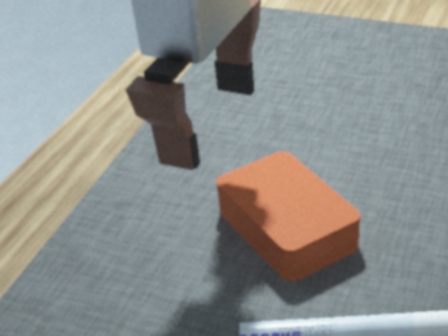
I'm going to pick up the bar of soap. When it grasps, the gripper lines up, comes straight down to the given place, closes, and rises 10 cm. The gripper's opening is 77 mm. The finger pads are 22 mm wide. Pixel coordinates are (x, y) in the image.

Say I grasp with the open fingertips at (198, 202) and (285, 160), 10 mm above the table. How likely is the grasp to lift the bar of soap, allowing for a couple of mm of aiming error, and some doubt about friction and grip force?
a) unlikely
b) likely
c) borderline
c
